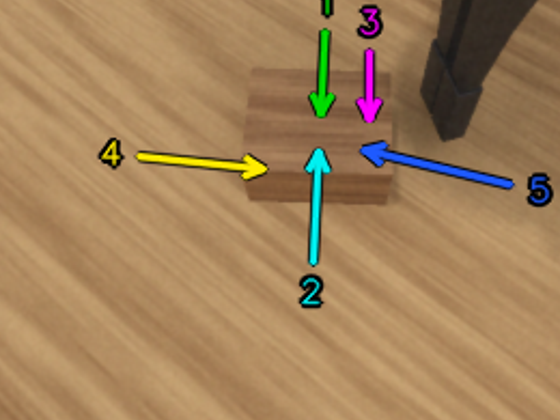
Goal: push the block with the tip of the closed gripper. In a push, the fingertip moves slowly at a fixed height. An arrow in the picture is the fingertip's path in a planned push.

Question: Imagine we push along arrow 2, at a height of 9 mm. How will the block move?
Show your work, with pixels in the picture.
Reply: The push goes from [313, 262] to [318, 152].
In the picture, it goes mostly up.
The center of mass is at [319, 137].
The push's line passes through the center of mass.
Pushing up, through the center of mass, slides it with almost no turn.
Answer: It slides along with almost no turn.
